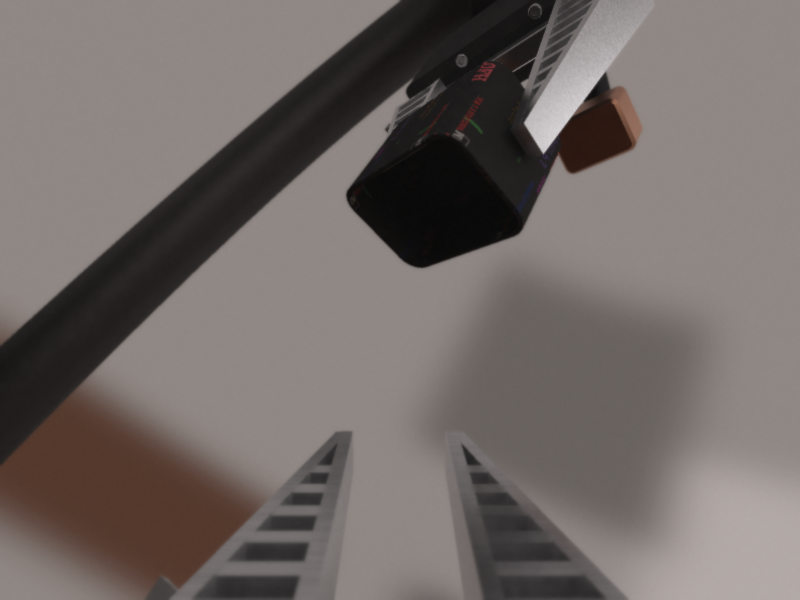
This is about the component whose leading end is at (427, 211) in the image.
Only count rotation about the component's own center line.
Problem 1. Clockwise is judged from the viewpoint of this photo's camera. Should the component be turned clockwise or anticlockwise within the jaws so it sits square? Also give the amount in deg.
clockwise, 4.3°
